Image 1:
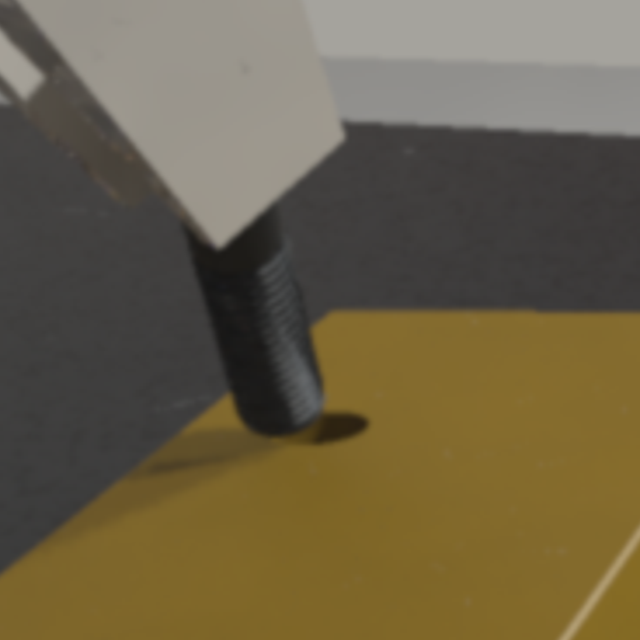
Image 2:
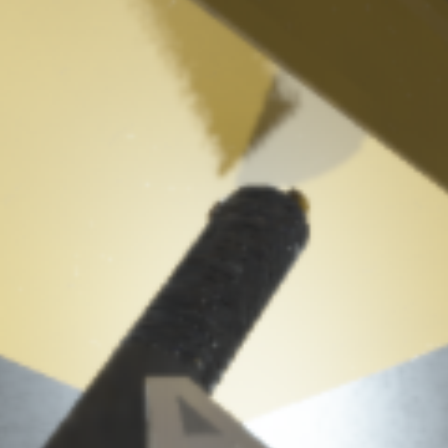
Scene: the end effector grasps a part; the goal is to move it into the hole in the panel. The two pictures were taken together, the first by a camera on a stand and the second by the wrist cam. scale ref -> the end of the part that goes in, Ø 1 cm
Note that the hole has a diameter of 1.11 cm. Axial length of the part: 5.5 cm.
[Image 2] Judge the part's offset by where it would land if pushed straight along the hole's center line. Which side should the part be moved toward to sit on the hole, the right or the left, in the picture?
left
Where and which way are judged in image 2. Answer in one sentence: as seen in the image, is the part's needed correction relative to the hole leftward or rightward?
Its needed correction is leftward.
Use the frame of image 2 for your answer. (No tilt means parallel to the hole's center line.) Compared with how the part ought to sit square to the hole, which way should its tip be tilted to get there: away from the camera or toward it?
Toward it
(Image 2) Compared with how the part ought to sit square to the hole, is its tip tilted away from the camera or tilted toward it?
Away from the camera
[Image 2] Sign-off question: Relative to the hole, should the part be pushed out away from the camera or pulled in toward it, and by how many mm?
Out away from the camera, 4.0 mm
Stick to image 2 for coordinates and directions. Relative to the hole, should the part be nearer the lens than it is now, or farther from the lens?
Farther
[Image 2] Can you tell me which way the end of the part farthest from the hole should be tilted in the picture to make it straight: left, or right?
Right
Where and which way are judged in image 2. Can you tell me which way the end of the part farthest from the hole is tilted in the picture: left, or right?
Left
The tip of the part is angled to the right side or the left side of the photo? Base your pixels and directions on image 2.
It is angled to the right side.
